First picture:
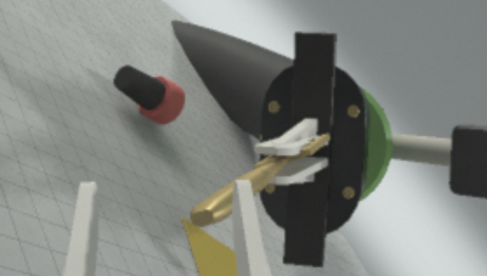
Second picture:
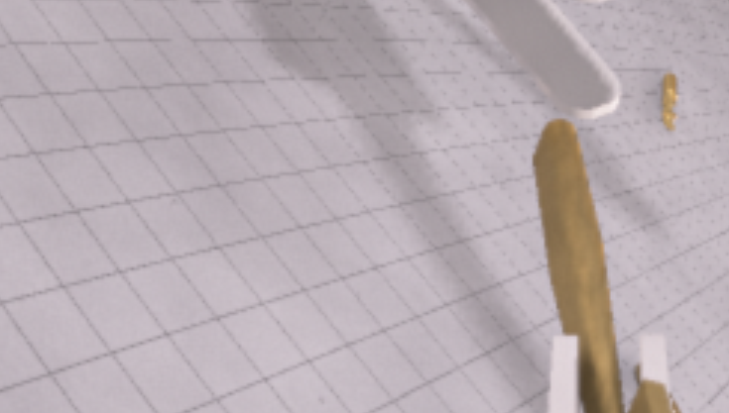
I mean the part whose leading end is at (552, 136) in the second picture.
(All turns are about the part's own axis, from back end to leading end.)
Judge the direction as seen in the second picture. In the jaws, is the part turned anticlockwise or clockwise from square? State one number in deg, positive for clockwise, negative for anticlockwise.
21
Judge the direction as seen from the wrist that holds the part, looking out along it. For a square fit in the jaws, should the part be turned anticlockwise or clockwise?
Anticlockwise
